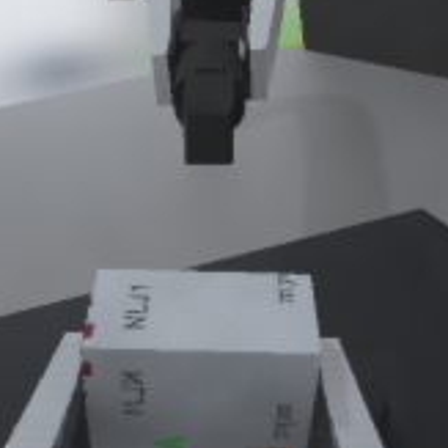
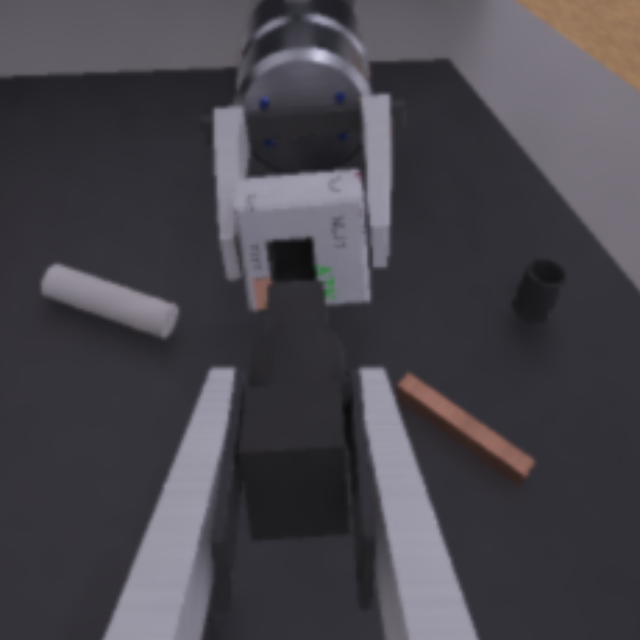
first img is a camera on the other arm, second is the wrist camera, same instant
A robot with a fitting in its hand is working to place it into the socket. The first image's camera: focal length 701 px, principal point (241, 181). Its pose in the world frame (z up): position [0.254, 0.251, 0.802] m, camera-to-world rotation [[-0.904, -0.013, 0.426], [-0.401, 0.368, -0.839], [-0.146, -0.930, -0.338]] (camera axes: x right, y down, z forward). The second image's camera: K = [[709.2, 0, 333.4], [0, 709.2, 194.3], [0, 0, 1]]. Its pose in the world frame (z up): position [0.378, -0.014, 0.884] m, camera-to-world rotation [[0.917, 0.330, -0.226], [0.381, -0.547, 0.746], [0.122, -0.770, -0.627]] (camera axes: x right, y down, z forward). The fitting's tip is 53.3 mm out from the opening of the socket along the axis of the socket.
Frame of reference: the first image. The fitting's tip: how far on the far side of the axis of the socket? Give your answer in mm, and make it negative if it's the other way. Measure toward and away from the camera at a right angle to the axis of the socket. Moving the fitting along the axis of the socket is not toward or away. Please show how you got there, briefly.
The first image: tip at (208, 139), socket at (222, 349)
The second image: tip at (299, 307), socket at (292, 266)
Let g be the gap along the axis, d the offset away from the first image's camera, and s the offset to the right in the first image
s ≈ -4.9 mm
In the first image it looks 53.1 mm out along the axis: 0.73 g - 0.68 d - 0.01 s = 53.1
In the second image it looks 10.0 mm out along the axis: 0.53 g + 0.84 d + 0.12 s = 10.0
Solving: g = 53.2 mm, d = -20.9 mm
=> -20.9
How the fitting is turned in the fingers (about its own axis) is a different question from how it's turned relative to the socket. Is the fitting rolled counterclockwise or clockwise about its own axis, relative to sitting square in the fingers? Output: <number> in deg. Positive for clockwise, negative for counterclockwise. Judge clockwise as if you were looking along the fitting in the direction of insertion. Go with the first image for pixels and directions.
-4
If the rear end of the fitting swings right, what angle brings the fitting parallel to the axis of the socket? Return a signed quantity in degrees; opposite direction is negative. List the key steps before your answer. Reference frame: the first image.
Tip at (208, 139)
50 mm back along its center line: (211, 60)
If it were straight, that would be at (212, 61)
The difference has a component of 1.0 px left
At about 3.13 px/mm, that's 1.0 / 3.13 = 0.3 mm
Its rear end leans asin(0.3 / 50) = 0° that way
=> 0
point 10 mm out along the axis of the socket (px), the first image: (223, 316)
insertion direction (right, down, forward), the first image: [0.01, 0.55, -0.84]
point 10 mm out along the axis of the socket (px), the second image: (291, 283)
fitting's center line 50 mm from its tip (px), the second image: (296, 466)
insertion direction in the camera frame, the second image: [-0.03, -0.44, 0.90]
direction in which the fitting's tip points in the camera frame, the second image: [-0.04, -0.43, 0.90]
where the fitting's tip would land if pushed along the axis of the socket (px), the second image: (301, 209)
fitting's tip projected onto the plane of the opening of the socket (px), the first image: (200, 275)
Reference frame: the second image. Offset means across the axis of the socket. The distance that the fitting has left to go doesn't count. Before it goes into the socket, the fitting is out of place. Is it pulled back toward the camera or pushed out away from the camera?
Pulled back
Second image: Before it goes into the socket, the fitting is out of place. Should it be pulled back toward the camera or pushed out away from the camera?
Pushed out
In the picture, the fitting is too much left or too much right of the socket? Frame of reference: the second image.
Too much right
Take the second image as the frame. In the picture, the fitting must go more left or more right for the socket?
More left
